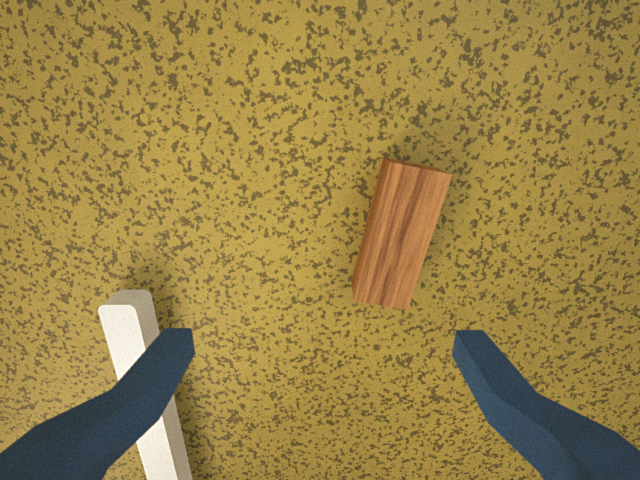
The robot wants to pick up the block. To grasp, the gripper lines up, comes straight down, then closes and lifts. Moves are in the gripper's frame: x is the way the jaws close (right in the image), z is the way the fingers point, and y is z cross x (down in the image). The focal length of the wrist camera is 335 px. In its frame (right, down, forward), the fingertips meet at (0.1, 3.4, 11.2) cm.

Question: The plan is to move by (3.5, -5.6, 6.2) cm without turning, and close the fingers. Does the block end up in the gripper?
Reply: No.
